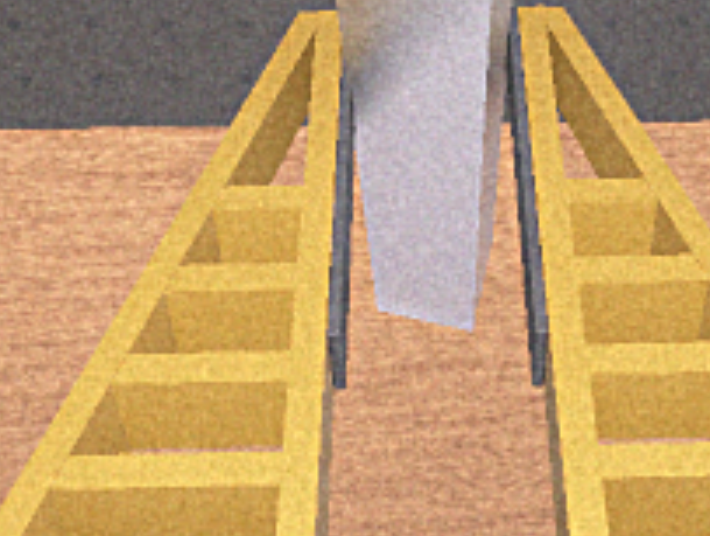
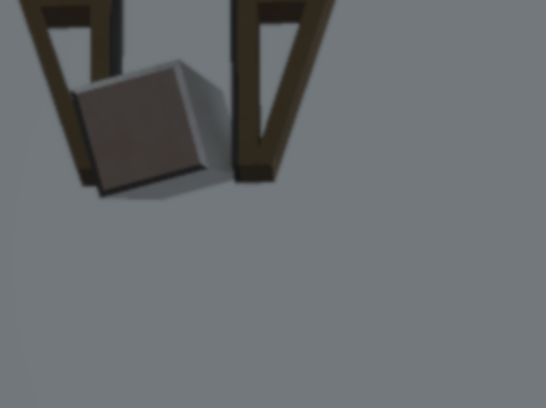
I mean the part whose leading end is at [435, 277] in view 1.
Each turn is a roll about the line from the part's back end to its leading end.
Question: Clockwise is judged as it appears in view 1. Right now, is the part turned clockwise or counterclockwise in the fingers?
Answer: clockwise
